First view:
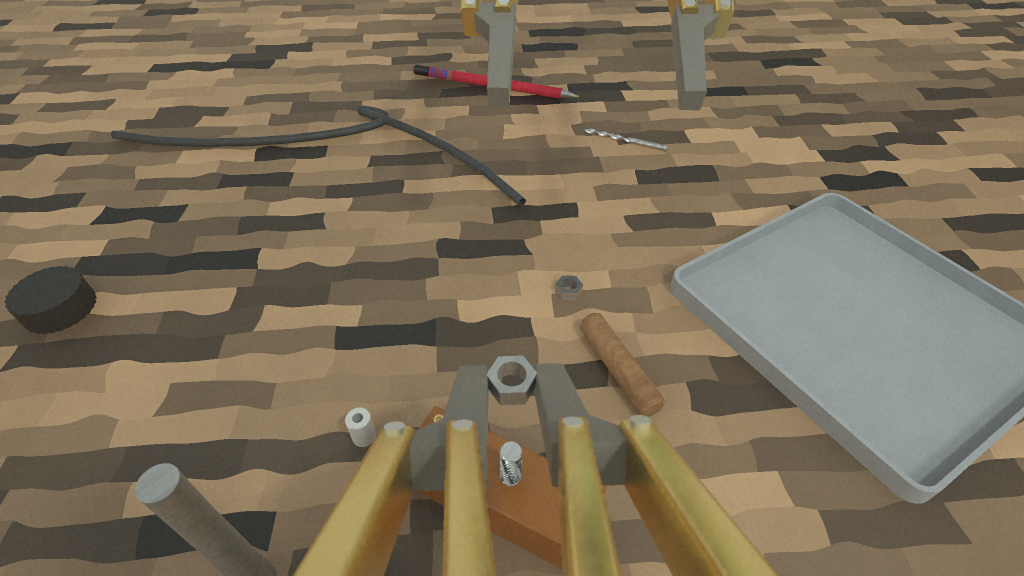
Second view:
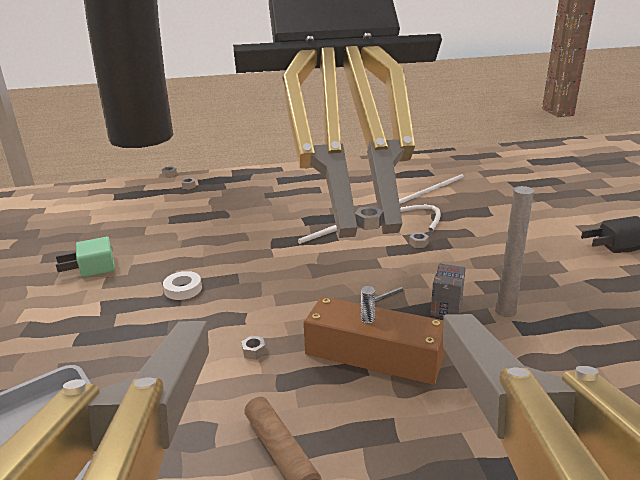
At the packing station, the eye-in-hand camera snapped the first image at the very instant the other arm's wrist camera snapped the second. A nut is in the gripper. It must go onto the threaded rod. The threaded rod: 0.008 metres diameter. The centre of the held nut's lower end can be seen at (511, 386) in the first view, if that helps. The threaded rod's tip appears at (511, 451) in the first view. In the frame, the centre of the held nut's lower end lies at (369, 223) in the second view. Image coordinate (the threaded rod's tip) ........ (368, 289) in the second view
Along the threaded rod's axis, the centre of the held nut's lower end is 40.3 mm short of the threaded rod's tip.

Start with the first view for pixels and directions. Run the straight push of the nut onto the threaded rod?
Yes. It's lined up and straight, so slide it straight on.
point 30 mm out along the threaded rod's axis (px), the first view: (511, 405)
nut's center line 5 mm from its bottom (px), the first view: (511, 377)
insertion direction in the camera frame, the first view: [0.00, 0.68, 0.73]
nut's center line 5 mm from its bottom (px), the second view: (369, 215)
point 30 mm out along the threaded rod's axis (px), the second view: (368, 241)
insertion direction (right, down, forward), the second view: [0.03, 0.88, 0.48]
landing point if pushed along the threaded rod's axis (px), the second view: (368, 289)
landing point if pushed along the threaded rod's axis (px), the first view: (510, 450)
